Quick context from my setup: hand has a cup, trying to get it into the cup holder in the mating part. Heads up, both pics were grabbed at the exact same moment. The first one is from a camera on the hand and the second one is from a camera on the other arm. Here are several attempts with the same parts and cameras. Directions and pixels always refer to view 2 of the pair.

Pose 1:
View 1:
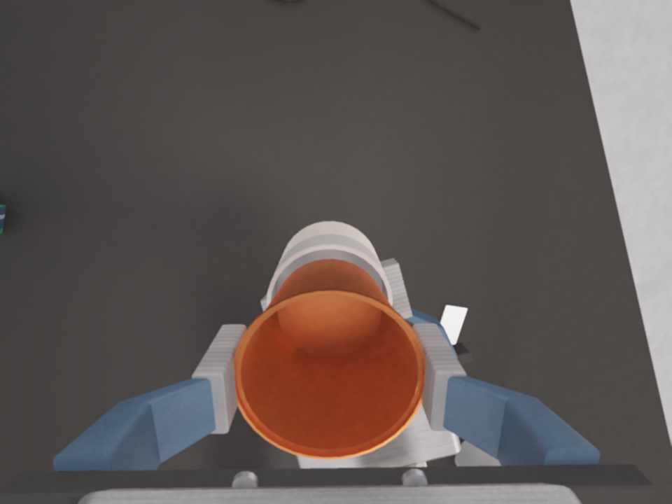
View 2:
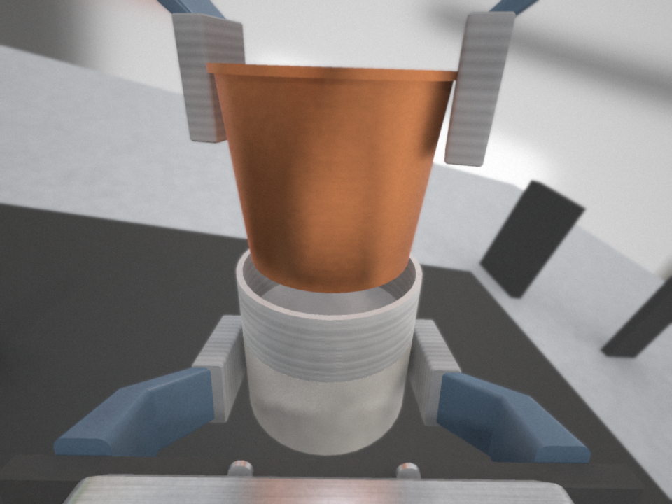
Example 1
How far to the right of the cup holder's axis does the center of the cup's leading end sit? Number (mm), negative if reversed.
0.0
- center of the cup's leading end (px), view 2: (330, 250)
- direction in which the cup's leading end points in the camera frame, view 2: [-0.03, 0.89, 0.46]

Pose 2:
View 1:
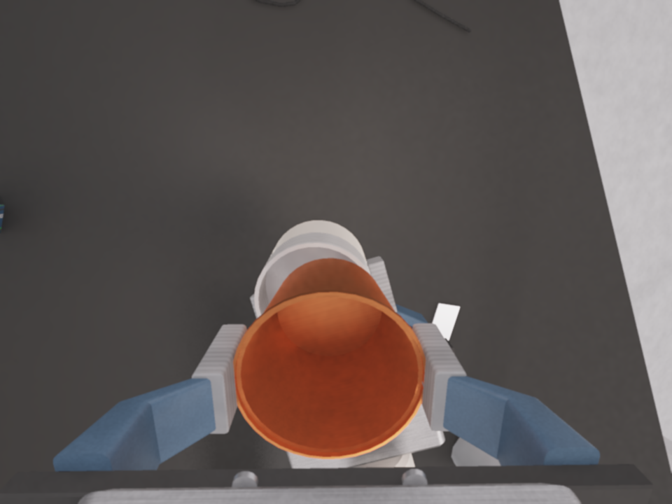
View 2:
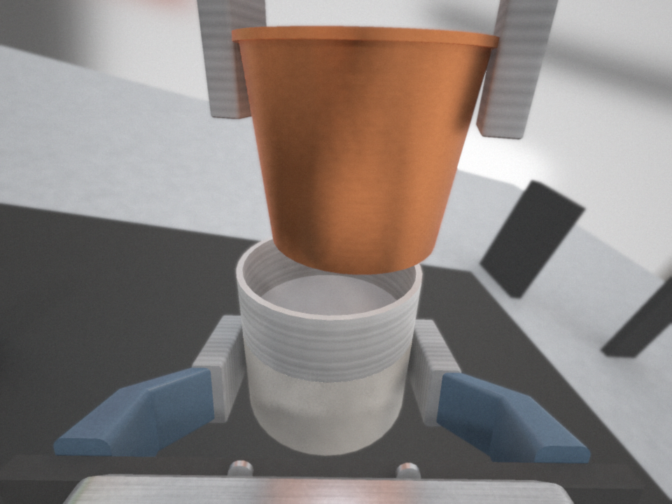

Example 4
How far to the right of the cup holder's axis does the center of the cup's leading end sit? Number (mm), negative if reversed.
+7.3
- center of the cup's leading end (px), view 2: (353, 233)
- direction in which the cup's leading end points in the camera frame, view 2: [-0.03, 0.88, 0.47]

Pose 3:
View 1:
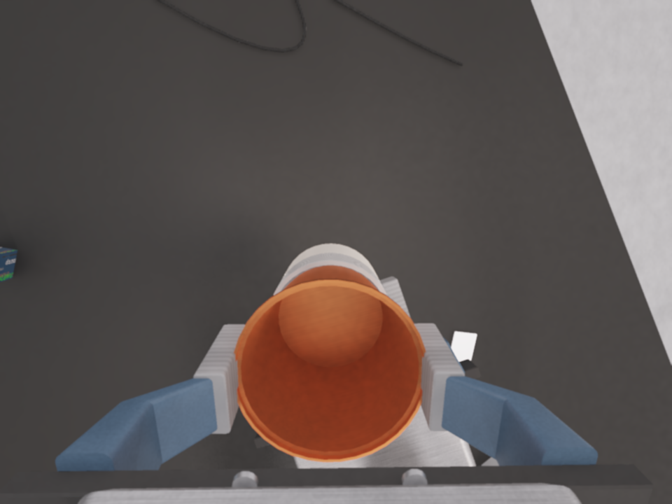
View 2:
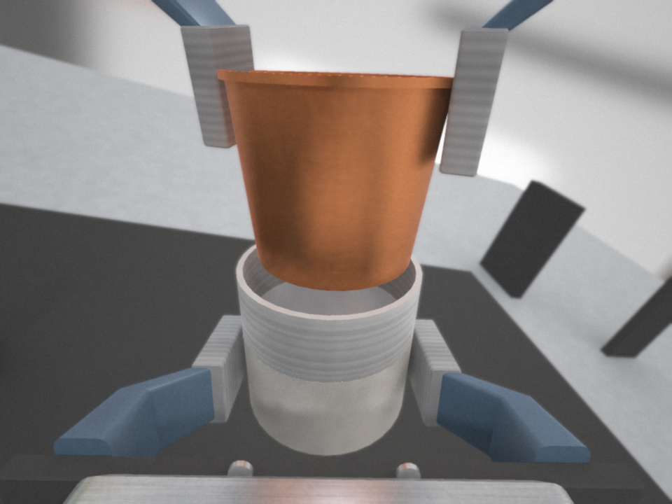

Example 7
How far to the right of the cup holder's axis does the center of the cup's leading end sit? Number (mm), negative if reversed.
+1.4
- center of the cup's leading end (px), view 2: (334, 249)
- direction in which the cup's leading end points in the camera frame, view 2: [-0.03, 0.89, 0.46]

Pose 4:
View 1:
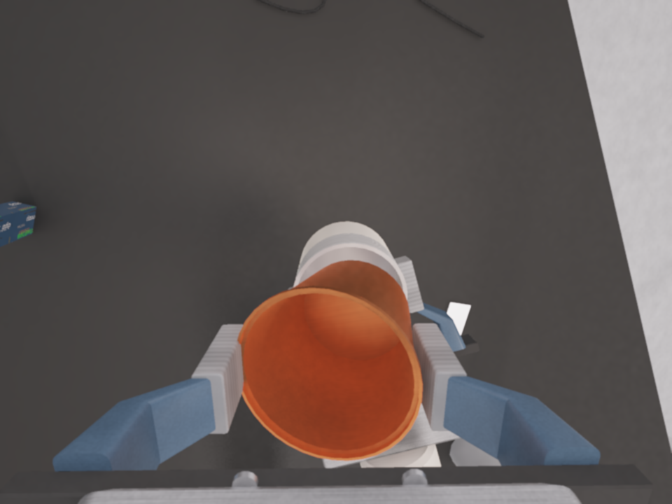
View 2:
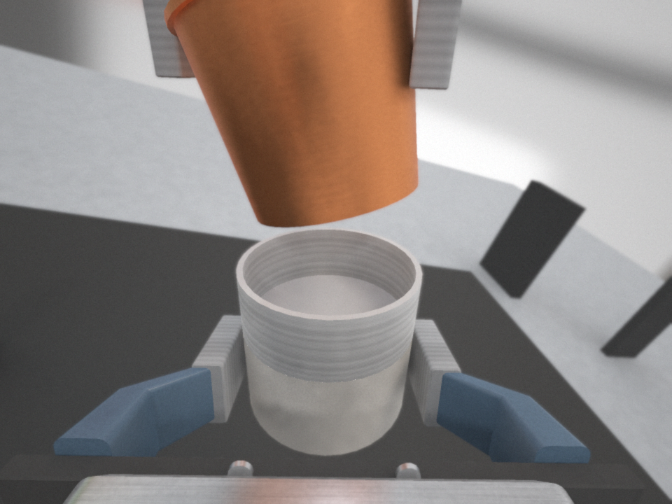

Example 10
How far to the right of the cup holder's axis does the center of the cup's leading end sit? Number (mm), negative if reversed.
+1.5
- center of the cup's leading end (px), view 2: (336, 197)
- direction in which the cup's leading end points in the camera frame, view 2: [0.22, 0.90, 0.37]

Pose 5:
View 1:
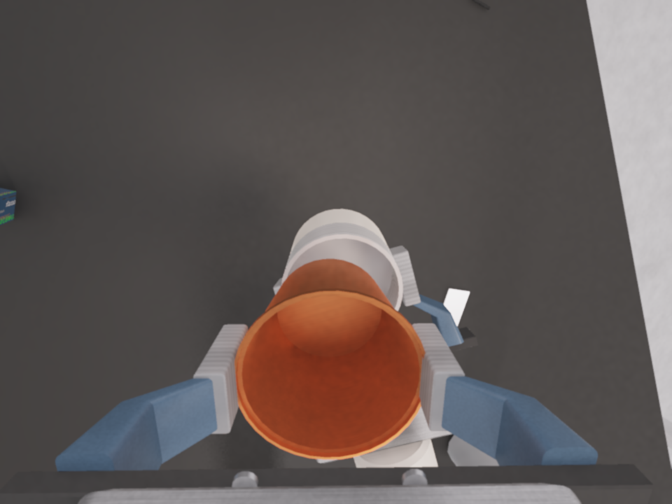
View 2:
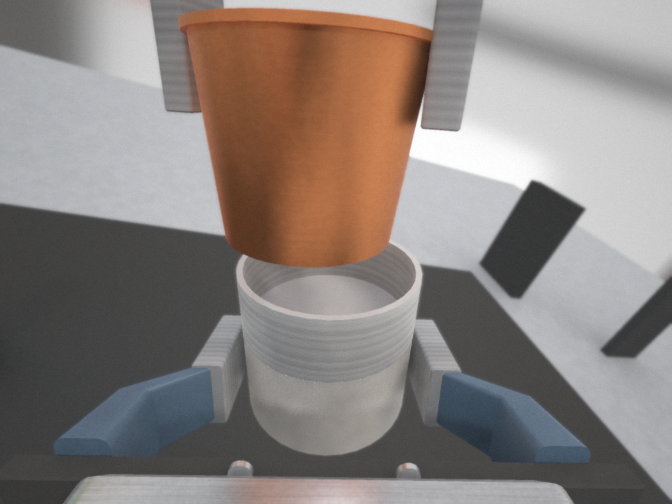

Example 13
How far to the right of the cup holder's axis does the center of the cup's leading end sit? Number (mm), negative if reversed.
-7.0
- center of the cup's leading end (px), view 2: (309, 230)
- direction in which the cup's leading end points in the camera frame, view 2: [-0.05, 0.91, 0.41]

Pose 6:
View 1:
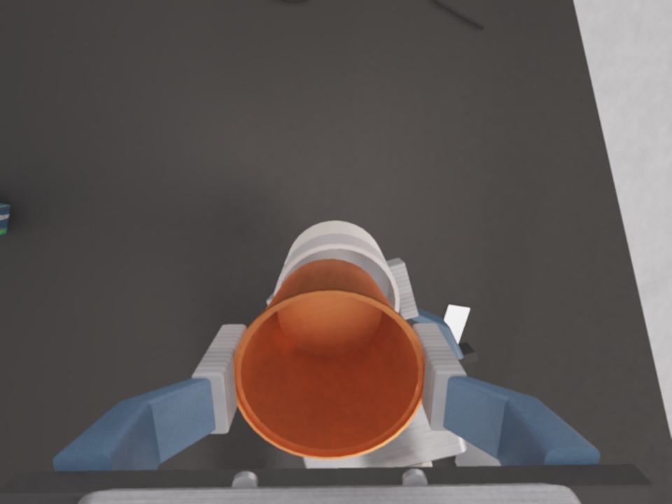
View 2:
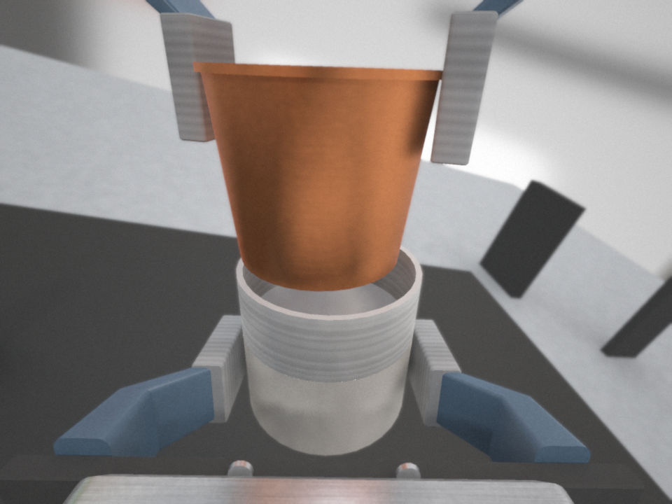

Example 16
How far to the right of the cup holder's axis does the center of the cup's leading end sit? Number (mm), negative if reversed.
-3.3
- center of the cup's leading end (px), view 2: (320, 248)
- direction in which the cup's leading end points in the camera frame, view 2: [-0.03, 0.89, 0.46]
